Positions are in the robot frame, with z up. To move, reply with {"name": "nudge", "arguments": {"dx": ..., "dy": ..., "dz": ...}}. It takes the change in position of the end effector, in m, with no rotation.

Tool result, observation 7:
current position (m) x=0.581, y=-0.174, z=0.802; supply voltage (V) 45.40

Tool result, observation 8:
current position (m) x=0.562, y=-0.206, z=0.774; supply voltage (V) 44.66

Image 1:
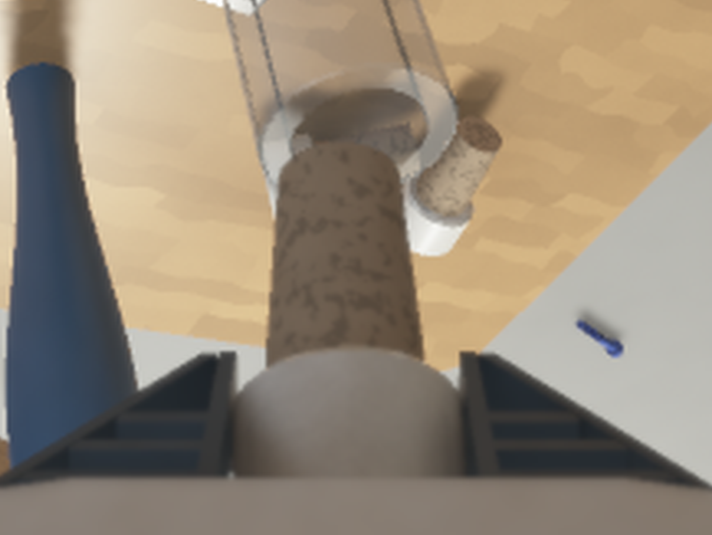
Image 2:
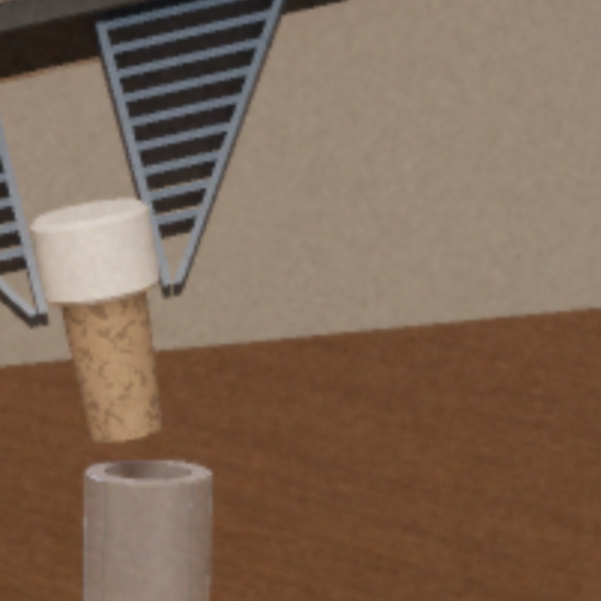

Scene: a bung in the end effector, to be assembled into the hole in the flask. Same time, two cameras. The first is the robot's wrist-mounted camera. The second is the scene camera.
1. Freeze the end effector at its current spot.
{"name": "nudge", "arguments": {"dx": 0.000, "dy": 0.000, "dz": 0.000}}
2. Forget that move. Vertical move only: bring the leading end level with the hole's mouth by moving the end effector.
{"name": "nudge", "arguments": {"dx": 0.000, "dy": 0.000, "dz": -0.007}}
